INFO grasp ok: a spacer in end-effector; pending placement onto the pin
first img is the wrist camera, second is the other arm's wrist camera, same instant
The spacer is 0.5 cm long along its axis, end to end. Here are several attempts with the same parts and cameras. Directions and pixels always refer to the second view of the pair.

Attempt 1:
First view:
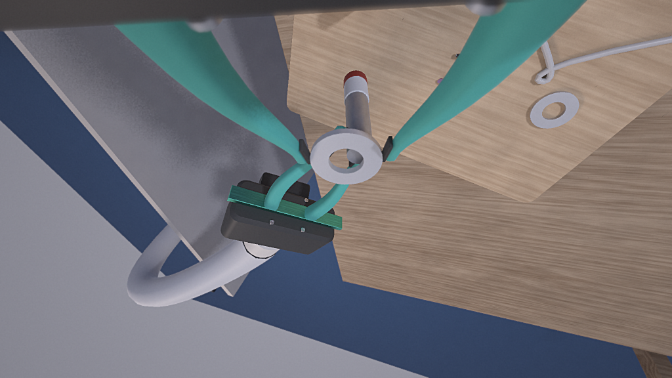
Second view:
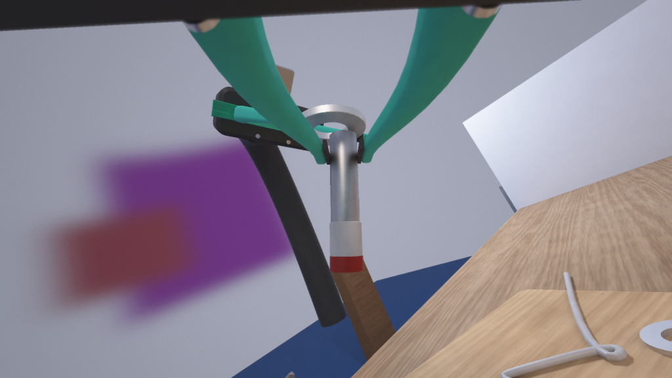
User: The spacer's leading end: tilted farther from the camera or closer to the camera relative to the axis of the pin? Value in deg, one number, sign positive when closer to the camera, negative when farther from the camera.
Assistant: 2
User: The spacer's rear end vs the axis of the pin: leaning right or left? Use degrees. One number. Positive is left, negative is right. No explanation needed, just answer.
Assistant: 3

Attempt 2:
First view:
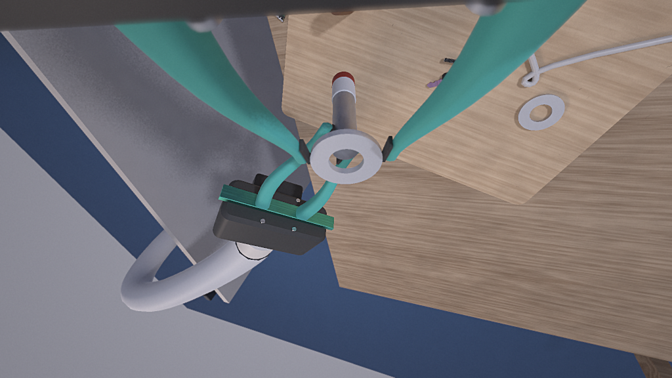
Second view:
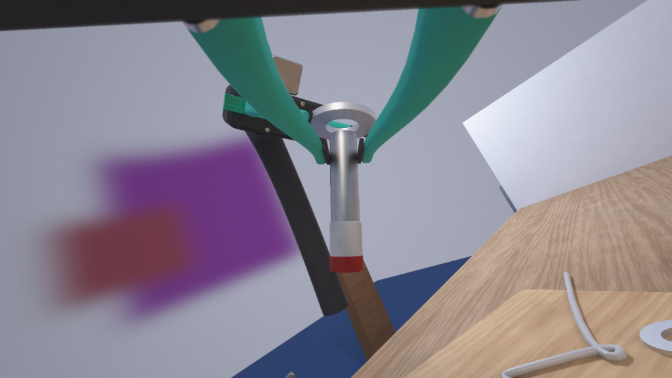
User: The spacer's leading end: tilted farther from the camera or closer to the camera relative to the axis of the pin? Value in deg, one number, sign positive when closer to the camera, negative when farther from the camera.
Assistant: 0
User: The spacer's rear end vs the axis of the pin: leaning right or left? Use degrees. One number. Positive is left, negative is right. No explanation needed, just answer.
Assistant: 0
